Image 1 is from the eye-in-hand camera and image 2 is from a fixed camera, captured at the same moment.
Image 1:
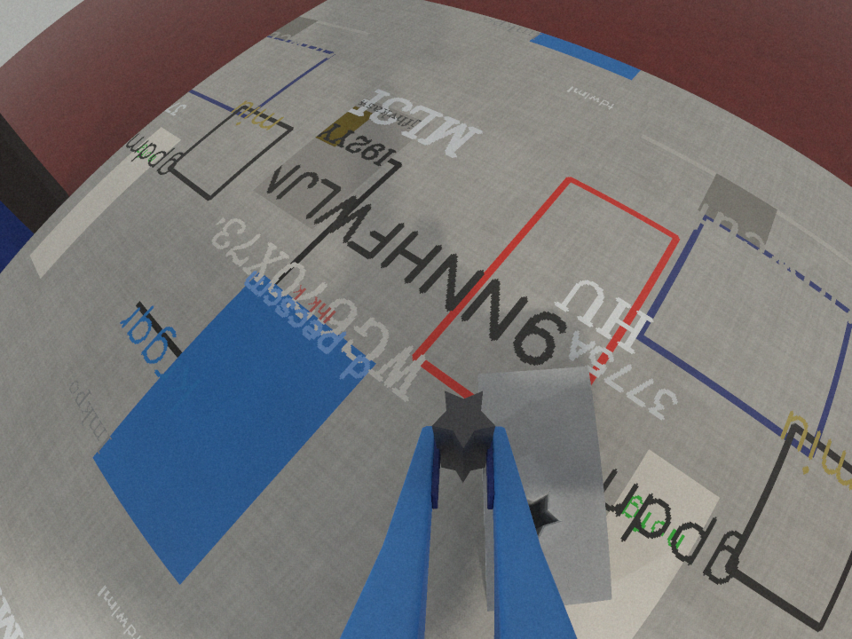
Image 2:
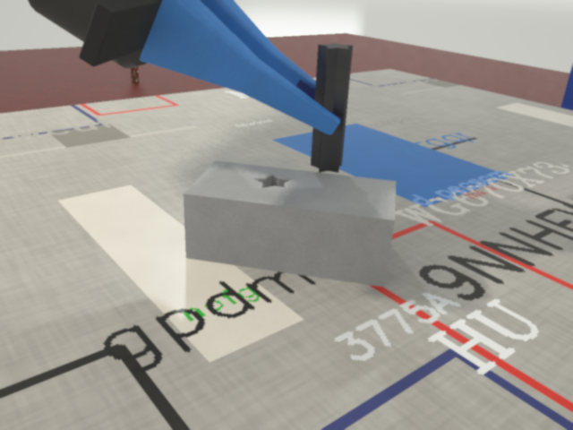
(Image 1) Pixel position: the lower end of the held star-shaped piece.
(463, 460)
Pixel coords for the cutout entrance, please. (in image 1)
(534, 514)
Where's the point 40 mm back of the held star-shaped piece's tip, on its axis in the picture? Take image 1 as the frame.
(463, 426)
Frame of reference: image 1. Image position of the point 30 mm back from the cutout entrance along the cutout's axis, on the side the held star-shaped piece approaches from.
(548, 504)
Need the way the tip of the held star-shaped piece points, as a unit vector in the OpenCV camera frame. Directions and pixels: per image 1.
[0.07, 0.47, 0.88]
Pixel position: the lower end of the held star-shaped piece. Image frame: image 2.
(326, 167)
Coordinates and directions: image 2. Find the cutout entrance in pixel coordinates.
(273, 181)
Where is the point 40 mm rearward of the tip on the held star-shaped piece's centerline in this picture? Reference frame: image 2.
(334, 68)
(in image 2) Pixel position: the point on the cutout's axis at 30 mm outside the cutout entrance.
(276, 103)
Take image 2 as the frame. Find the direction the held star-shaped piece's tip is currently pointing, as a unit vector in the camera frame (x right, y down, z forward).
[-0.04, 0.88, 0.47]
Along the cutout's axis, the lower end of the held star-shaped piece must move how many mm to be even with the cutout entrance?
0.4 mm
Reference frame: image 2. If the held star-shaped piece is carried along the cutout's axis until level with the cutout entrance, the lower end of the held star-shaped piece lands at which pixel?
(326, 168)
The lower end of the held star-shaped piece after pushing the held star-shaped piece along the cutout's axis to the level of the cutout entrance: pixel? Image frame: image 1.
(463, 461)
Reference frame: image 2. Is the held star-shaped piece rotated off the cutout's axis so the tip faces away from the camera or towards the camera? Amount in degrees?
Away, 2°
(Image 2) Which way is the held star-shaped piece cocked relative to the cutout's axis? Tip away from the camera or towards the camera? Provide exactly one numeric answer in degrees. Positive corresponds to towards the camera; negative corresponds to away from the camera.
-2
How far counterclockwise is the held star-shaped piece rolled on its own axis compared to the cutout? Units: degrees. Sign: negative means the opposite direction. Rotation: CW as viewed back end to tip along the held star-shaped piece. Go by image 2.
-3
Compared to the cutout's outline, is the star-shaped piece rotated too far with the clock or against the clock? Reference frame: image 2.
with
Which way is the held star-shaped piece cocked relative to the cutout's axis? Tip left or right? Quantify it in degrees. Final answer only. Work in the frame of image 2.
0°
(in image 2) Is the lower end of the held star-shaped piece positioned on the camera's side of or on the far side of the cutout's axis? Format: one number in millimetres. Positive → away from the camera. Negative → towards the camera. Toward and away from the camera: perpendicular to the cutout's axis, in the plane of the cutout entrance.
17.7
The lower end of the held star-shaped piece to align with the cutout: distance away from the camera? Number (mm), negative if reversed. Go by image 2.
-17.7
